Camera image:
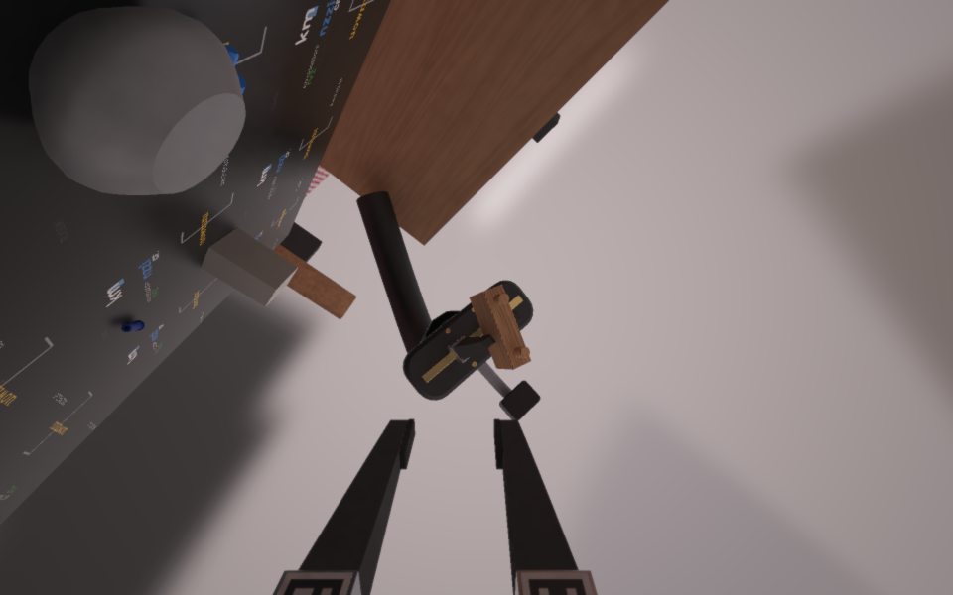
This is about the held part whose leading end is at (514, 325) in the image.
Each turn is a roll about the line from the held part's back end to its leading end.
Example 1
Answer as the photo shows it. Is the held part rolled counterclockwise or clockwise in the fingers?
clockwise
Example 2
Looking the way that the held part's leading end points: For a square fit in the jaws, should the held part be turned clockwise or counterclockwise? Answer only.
clockwise
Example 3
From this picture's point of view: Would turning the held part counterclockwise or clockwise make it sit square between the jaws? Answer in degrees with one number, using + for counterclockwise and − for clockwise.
17
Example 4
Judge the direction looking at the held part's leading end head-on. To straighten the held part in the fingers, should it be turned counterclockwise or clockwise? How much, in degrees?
counterclockwise, 17°
